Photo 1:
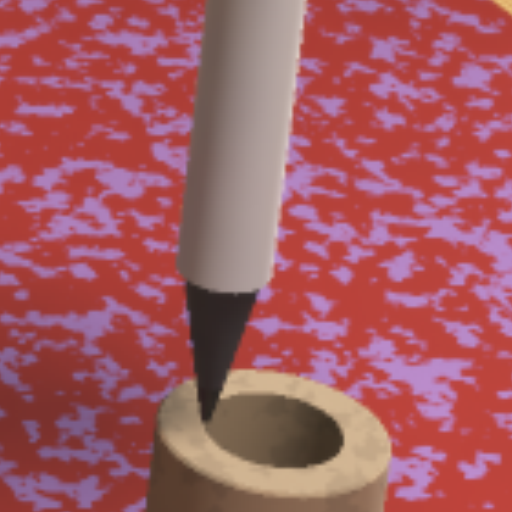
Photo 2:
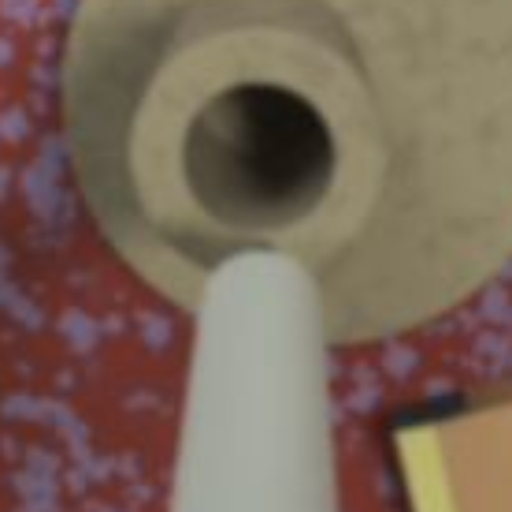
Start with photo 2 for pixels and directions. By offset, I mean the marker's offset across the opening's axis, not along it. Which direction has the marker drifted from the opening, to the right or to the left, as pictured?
It has drifted to the right.
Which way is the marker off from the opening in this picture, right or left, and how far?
Right, 0.9 mm
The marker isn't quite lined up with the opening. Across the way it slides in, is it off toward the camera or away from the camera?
away
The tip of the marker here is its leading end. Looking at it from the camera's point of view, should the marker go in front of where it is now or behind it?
front
